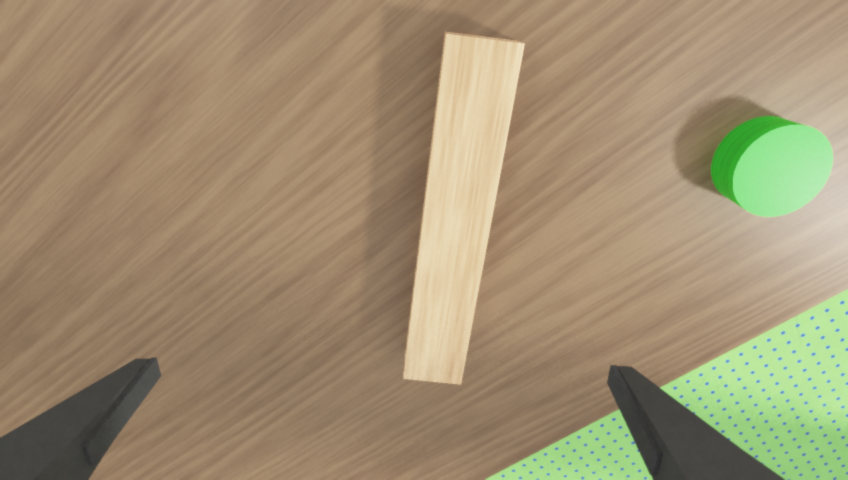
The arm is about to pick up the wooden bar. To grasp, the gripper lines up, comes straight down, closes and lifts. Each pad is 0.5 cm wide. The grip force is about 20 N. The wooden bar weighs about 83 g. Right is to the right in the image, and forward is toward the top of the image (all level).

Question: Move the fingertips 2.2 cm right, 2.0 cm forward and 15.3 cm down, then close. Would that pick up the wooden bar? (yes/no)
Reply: yes

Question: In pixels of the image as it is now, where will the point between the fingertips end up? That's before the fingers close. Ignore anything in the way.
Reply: (454, 133)

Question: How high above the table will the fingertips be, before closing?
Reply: 0.5 cm

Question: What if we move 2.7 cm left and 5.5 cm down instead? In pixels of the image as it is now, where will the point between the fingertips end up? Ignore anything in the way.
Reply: (316, 260)

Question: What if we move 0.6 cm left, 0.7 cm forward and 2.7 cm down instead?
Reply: (368, 284)
